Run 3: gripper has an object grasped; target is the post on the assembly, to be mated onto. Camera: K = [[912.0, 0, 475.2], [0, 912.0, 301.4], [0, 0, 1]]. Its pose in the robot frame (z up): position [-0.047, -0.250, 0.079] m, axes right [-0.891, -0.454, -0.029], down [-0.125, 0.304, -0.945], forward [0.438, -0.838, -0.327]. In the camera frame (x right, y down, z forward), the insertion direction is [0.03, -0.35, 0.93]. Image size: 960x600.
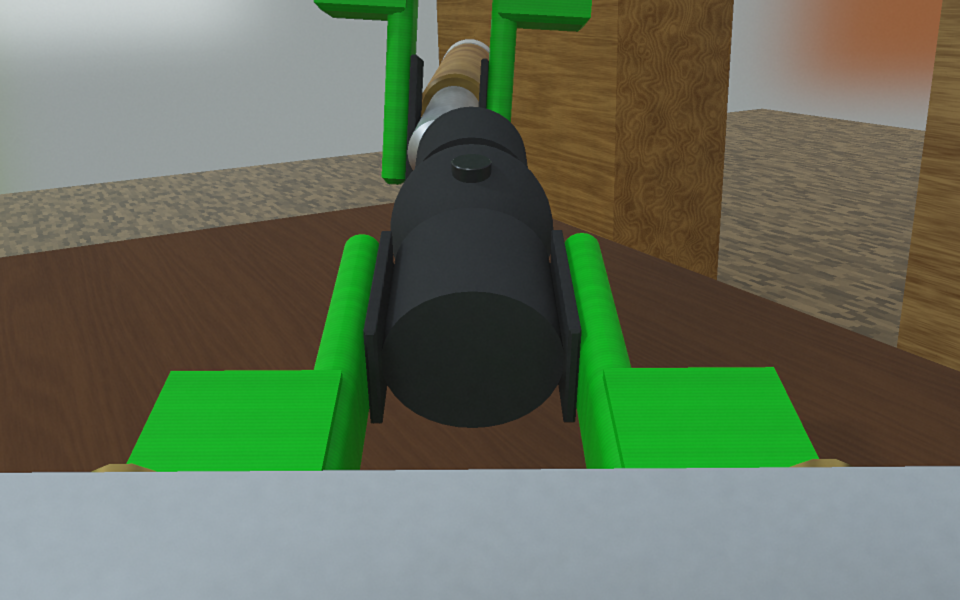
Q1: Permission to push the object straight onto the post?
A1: Not yet. Swing the object's tail end 2 degrees left and 11 degrees up in the image, pivoting on its leading end. Move the object 5 mm left. Then slide it straight on.

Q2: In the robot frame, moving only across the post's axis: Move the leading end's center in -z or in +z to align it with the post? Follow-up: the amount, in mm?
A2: 0 mm

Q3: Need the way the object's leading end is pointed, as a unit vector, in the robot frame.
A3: [0.44, -0.87, 0.21]

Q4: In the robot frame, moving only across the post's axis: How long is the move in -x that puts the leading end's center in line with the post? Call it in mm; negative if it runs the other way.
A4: -4
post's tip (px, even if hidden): (440, 155)
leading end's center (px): (471, 158)
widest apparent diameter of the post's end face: 44 px
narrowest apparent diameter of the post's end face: 43 px
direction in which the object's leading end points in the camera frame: [-0.01, -0.52, 0.85]

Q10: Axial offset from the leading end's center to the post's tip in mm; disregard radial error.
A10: Unclear from nearly end-on: roughly 0 to 12 mm. A side view would settle it.
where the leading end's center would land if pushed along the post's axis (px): (471, 156)
